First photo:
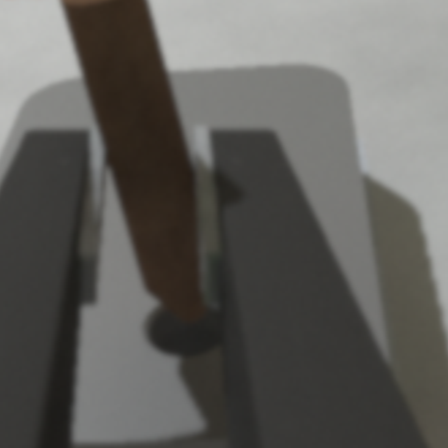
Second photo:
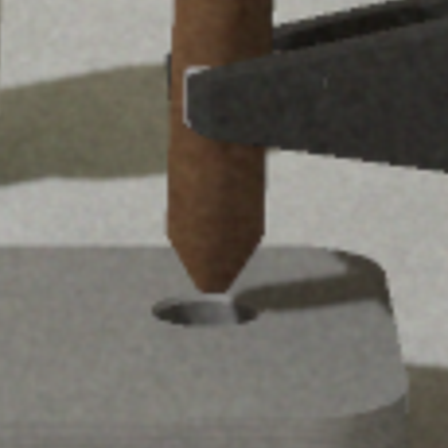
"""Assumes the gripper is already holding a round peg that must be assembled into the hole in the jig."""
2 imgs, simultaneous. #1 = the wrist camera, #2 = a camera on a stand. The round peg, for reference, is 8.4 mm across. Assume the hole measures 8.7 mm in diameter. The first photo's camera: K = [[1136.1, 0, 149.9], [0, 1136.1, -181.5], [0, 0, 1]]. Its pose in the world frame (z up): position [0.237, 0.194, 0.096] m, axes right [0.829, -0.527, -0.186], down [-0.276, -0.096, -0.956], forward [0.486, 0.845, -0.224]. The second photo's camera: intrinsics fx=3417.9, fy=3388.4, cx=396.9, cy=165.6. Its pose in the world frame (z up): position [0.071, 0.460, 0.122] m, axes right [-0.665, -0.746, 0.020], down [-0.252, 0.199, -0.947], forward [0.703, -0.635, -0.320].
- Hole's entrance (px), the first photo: (187, 324)
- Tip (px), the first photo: (192, 312)
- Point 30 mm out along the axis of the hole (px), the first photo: (155, 67)
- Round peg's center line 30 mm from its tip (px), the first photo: (121, 60)
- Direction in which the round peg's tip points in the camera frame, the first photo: [0.24, 0.94, 0.25]
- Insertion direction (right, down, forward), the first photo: [0.12, 0.97, 0.23]
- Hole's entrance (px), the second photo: (207, 310)
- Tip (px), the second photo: (212, 287)
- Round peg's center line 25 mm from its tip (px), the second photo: (223, 15)
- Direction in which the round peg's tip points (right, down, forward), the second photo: [-0.05, 0.93, 0.37]
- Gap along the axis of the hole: 1.8 mm
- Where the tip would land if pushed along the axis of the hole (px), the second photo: (212, 307)
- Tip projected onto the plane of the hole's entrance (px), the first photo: (194, 327)
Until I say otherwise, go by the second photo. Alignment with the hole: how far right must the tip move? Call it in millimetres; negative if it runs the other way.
-0.4
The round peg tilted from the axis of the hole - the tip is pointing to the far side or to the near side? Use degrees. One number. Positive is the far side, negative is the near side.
7
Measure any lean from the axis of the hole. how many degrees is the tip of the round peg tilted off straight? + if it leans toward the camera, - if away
-7°
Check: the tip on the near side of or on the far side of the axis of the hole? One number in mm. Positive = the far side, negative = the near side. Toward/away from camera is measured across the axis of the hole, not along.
0.8
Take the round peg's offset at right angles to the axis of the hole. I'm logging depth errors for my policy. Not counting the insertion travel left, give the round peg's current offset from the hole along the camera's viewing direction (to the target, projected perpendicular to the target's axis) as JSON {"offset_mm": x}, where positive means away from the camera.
{"offset_mm": 0.8}
